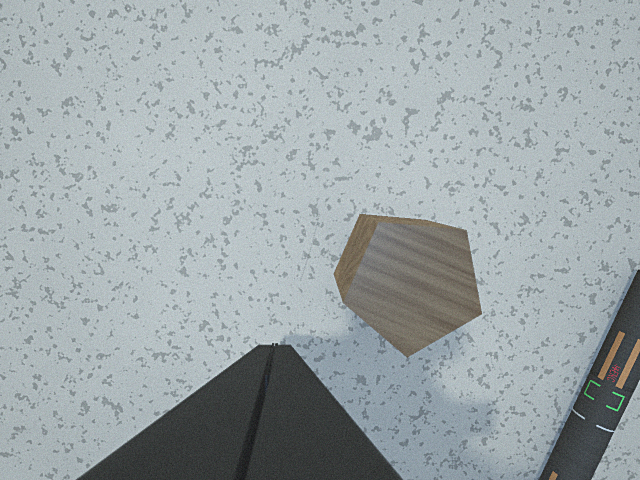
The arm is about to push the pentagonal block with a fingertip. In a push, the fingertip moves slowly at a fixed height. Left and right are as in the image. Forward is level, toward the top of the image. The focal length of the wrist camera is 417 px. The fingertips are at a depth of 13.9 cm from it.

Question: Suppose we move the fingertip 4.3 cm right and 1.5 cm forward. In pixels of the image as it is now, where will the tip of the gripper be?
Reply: (402, 315)

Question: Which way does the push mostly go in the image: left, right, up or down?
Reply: right

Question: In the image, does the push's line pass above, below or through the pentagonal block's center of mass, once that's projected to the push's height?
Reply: Below it

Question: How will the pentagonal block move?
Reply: It slides, and turns counterclockwise by about 30° (seen from above).
